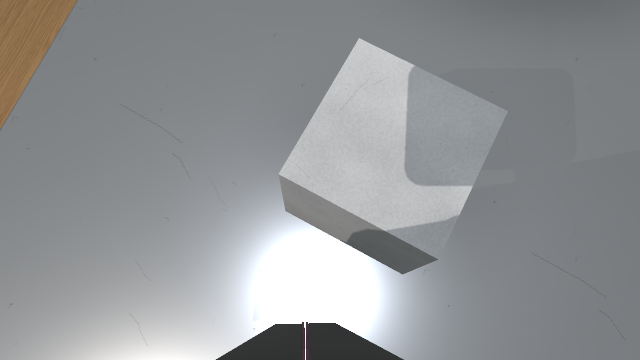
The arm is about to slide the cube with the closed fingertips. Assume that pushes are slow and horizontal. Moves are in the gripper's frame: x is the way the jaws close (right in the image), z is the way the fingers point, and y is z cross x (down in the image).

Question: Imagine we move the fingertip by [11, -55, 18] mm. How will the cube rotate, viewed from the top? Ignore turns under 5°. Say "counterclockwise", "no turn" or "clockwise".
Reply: clockwise

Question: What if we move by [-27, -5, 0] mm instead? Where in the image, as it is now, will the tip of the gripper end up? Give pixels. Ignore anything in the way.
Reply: [218, 318]

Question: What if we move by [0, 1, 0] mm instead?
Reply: [305, 332]

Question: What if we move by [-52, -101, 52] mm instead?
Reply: [174, 47]

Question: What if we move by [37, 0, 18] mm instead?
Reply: [409, 309]
